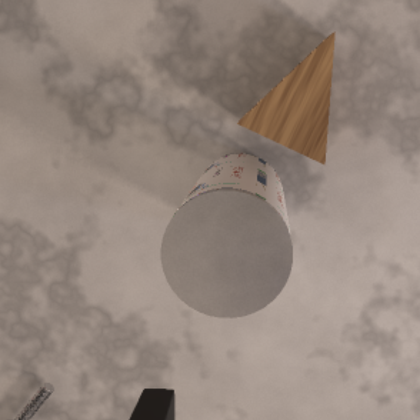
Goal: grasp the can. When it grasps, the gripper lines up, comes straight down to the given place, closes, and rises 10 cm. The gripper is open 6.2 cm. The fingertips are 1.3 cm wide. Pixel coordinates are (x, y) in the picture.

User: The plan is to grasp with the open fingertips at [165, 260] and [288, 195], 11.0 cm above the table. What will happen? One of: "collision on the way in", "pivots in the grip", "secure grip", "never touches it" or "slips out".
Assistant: secure grip
